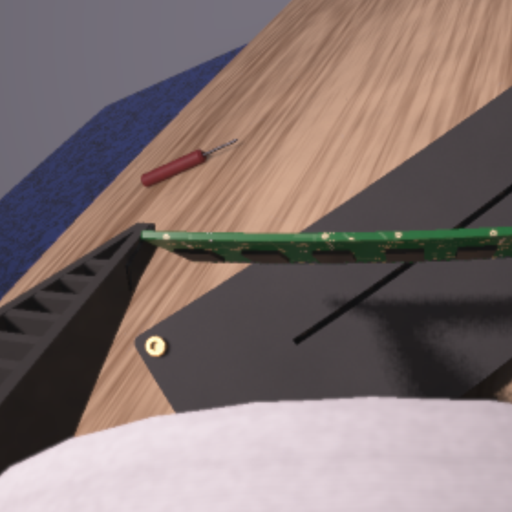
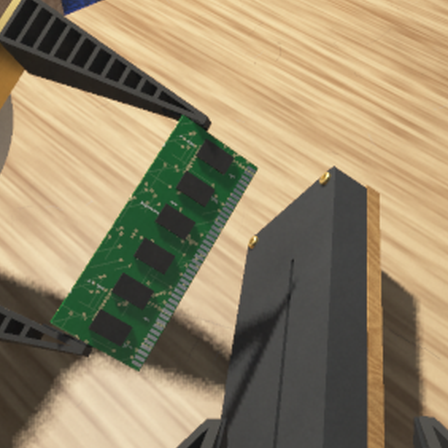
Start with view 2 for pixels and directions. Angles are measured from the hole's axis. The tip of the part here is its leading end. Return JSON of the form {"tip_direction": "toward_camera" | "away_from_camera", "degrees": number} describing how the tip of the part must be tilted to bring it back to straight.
{"tip_direction": "away_from_camera", "degrees": 5}
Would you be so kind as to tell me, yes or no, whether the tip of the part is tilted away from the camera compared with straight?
No
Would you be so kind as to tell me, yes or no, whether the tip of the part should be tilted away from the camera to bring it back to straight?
Yes
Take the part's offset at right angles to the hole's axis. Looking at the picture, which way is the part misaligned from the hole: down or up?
Up
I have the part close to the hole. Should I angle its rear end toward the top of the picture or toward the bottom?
Bottom
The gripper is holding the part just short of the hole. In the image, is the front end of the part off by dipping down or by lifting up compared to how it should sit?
down
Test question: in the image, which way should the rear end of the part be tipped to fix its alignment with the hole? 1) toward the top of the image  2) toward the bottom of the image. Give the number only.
2
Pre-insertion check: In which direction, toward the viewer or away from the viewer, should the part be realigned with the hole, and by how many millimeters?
Toward the viewer, 11.0 mm
